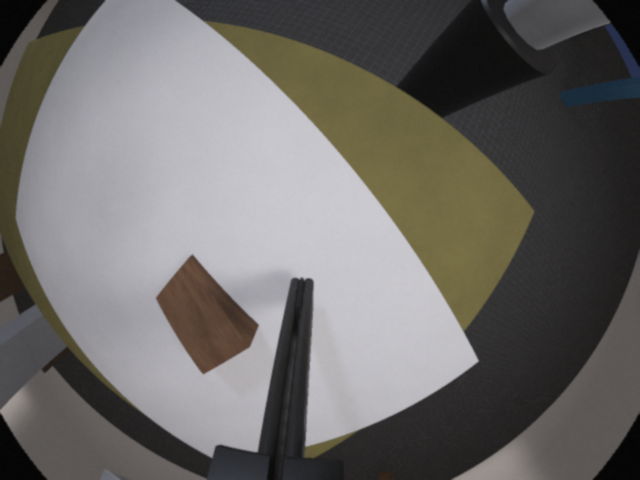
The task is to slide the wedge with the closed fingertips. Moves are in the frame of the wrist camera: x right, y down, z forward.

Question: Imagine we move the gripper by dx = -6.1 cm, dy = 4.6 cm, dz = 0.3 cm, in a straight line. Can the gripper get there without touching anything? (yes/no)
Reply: no

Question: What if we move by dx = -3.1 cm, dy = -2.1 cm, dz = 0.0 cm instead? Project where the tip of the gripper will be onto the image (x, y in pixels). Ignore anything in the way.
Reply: (250, 255)

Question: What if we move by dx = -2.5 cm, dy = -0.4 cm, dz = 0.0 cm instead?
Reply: (261, 284)

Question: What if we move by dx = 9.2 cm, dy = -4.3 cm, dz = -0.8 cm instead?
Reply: (454, 218)
